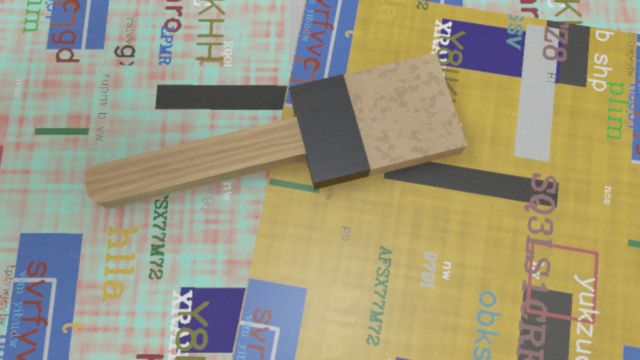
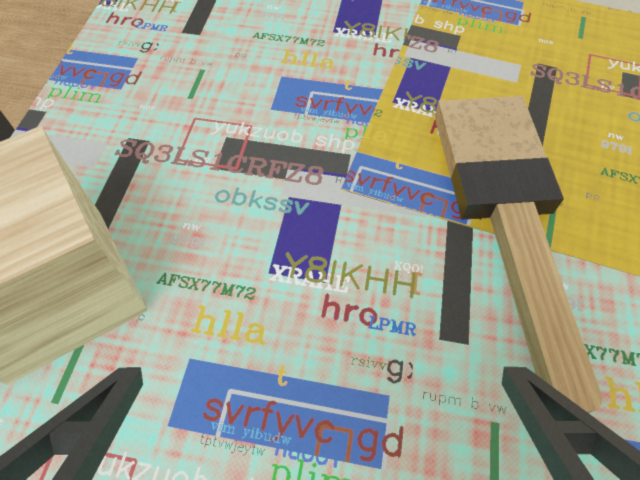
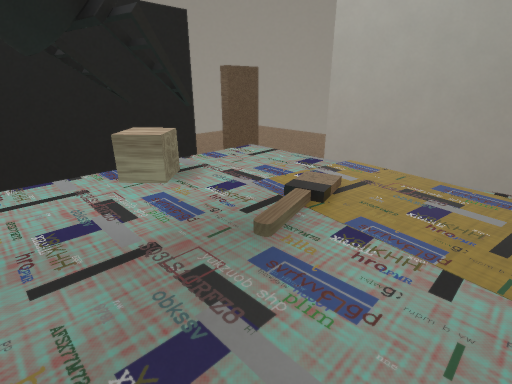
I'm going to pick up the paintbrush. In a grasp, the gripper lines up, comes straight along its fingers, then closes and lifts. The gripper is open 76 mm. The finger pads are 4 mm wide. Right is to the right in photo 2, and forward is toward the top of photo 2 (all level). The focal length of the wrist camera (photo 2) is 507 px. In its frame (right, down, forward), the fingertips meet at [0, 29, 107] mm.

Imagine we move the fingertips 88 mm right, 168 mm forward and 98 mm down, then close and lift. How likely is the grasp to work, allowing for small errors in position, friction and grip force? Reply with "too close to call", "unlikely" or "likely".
likely

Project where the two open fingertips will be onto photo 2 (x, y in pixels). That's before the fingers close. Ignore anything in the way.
[412, 120] and [552, 120]

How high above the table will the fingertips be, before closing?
9 mm

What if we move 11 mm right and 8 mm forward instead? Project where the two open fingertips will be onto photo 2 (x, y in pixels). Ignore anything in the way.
[197, 340] and [545, 340]

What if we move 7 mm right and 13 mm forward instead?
[184, 318] and [523, 317]
